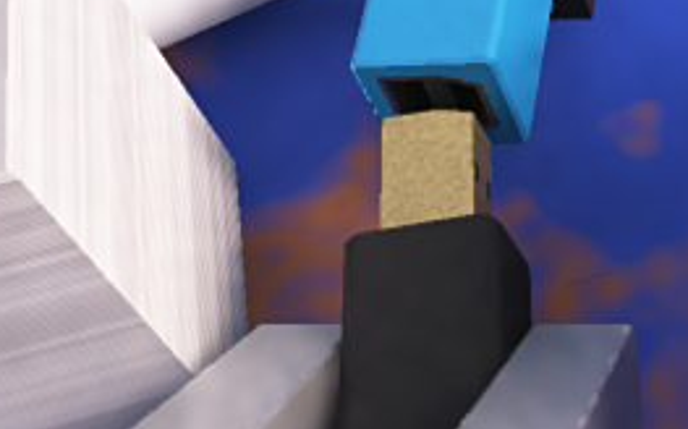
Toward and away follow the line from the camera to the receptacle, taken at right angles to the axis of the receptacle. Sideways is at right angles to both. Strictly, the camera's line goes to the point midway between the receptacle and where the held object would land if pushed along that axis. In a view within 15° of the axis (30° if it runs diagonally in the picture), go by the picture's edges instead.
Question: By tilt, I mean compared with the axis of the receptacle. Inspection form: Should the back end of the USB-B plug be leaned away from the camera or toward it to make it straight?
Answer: The back end should be leaned 2° toward the camera.

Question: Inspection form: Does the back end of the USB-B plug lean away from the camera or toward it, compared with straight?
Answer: The back end leans 2° away from the camera.

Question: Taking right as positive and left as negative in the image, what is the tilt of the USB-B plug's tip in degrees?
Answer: -9°

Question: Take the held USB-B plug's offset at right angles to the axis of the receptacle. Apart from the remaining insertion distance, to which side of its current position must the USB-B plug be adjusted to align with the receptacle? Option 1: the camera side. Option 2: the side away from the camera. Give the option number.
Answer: 1

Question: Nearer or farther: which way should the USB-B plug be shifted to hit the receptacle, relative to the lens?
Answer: Nearer

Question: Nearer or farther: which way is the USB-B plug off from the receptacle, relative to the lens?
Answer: Farther
